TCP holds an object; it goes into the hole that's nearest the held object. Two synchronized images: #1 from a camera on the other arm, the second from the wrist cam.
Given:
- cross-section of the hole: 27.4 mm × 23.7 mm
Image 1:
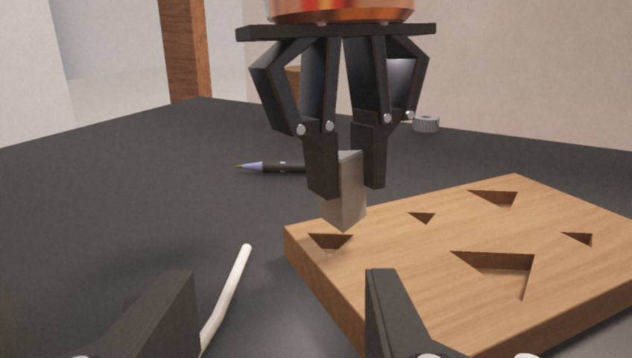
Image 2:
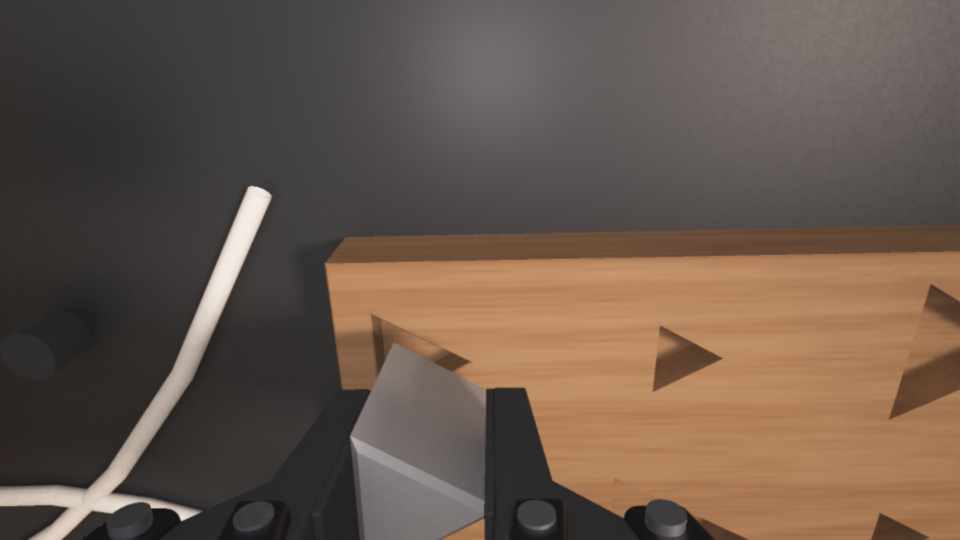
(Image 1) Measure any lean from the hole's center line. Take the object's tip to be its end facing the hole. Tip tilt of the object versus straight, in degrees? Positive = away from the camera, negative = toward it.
-5.6°

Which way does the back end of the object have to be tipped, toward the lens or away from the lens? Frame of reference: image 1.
Toward the lens

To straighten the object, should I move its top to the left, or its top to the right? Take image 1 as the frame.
Top to the right

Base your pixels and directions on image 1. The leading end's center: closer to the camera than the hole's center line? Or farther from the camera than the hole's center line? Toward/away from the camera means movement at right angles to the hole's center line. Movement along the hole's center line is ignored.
farther

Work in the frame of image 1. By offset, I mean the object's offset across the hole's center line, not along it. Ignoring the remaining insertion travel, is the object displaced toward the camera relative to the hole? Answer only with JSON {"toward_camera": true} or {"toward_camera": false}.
{"toward_camera": false}
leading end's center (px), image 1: (343, 223)
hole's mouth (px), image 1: (330, 240)
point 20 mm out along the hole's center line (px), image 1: (331, 209)
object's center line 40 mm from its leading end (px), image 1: (340, 154)
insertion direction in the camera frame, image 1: [-0.01, 0.92, 0.39]
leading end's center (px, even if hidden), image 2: (431, 394)
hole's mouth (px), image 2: (407, 363)
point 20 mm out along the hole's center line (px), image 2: (394, 412)
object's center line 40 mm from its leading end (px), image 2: (404, 513)
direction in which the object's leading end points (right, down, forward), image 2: [0.02, -0.25, 0.97]
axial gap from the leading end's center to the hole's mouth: 0.0106 m
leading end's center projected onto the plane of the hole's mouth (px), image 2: (435, 369)
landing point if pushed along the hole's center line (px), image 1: (342, 239)
